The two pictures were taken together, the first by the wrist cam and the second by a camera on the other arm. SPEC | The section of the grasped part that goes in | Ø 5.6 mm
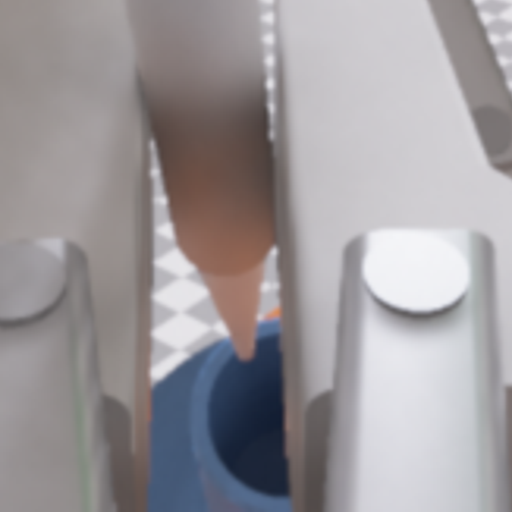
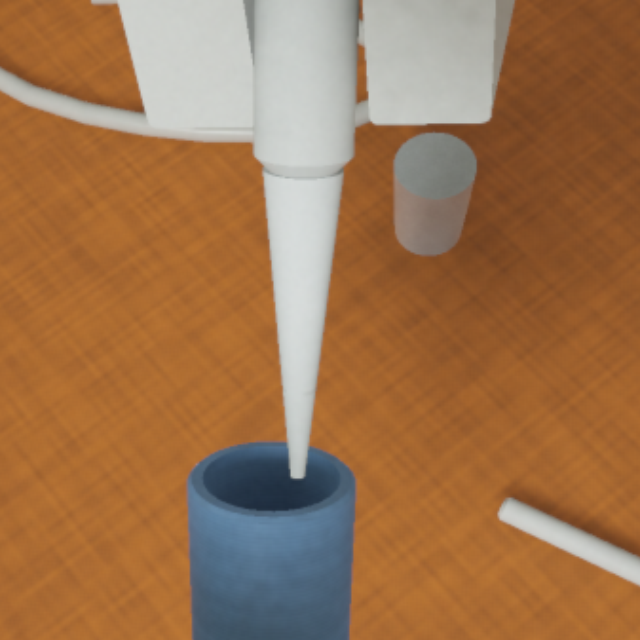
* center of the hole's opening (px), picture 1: [285, 413]
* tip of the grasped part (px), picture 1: [245, 352]
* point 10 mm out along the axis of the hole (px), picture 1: [280, 369]
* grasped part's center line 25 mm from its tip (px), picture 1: [225, 222]
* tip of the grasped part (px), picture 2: [297, 475]
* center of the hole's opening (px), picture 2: [271, 476]
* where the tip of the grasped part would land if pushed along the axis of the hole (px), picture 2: [297, 501]
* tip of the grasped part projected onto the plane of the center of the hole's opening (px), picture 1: [246, 362]
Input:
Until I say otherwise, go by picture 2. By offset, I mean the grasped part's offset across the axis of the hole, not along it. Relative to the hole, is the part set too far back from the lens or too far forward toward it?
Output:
Too far forward toward the lens, 4.1 mm.
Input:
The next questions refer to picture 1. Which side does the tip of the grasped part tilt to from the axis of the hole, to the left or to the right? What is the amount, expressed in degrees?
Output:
0°
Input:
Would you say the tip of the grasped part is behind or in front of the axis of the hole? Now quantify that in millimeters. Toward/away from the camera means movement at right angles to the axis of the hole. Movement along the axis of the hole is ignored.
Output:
behind, 3.9 mm
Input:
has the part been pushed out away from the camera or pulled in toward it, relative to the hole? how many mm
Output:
pushed out away from the camera, 3.9 mm
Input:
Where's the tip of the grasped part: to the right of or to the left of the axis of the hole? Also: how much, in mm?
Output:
left, 2.3 mm
